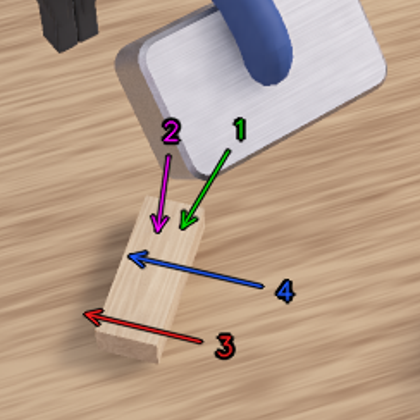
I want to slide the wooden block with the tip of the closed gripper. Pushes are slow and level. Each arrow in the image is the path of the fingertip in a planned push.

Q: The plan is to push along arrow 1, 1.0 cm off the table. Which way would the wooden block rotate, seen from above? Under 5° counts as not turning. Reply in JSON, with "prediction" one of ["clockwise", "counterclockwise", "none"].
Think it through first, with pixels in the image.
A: The push goes from (228, 151) to (182, 227).
In the image, it goes mostly down.
The center of mass is at (152, 277).
The push's line passes through the center of mass.
Pushing down, through the center of mass, slides it with almost no turn.
Answer: {"prediction": "none"}
